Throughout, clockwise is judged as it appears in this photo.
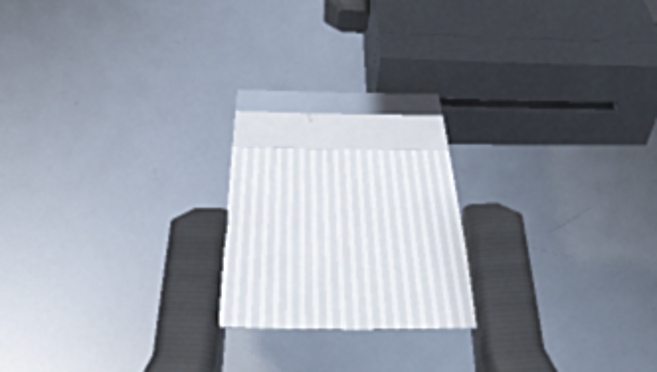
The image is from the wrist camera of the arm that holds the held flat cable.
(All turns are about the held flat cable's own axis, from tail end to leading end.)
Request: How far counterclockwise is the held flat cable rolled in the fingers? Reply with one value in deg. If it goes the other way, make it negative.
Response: -4.4

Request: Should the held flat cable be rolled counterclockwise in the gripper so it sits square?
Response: yes
